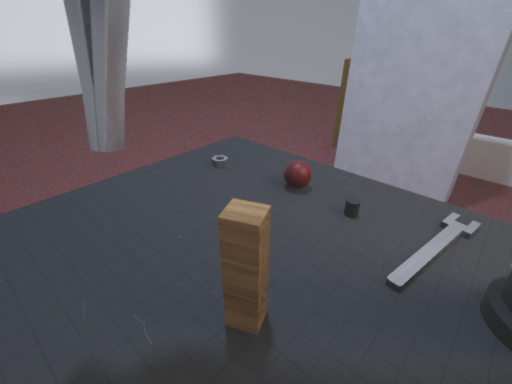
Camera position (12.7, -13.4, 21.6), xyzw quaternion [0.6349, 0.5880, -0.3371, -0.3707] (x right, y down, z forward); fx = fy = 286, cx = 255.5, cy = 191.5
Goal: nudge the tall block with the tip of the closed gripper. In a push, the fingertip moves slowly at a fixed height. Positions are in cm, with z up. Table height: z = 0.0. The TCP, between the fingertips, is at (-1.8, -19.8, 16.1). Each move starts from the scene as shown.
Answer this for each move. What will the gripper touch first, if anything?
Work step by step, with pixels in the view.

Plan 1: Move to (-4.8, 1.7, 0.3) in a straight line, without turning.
Path of the gripper's tip: (108, 149) to (398, 291)
Height above the table: 16.1 cm to 0.3 cm
After 8.5 cm, a finger hits the tall block at (243, 211).
Answer: The tall block

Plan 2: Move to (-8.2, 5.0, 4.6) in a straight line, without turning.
Path of the gripper's tip: (108, 149) to (425, 231)
Height above the table: 16.1 cm to 4.6 cm
Nothing is in the way.
Answer: Nothing
